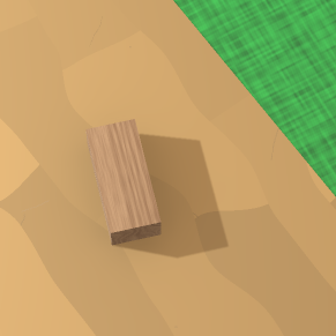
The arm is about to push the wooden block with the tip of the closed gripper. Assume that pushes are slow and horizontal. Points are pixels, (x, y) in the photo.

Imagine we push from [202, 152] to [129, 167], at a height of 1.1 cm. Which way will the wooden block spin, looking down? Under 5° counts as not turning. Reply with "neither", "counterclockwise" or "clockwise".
counterclockwise
